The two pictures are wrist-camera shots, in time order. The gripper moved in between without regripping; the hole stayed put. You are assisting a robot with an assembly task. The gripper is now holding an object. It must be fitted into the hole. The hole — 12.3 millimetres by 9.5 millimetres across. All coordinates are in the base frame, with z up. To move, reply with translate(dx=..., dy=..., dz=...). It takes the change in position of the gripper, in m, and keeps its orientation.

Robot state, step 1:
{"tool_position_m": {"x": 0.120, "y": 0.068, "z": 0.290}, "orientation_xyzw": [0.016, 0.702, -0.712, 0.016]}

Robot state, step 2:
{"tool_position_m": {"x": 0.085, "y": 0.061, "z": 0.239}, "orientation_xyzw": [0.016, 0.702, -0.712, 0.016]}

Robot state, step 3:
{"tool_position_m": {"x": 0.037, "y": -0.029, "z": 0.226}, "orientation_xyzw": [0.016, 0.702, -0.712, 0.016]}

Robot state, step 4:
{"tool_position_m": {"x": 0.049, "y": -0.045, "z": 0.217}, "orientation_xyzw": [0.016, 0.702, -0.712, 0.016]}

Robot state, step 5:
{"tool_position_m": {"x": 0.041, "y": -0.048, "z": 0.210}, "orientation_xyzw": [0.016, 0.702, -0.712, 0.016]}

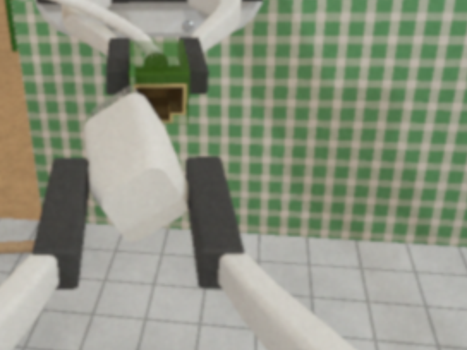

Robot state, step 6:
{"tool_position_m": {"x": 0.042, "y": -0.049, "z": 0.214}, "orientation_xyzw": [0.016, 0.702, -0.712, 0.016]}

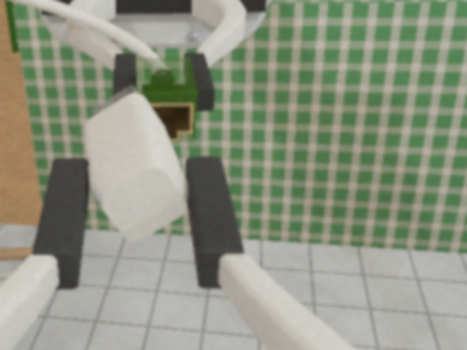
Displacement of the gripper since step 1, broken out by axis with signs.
{"x": -0.078, "y": -0.117, "z": -0.076}

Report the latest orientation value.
[0.016, 0.702, -0.712, 0.016]

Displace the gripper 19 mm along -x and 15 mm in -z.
translate(dx=-0.019, dy=0.000, dz=-0.015)
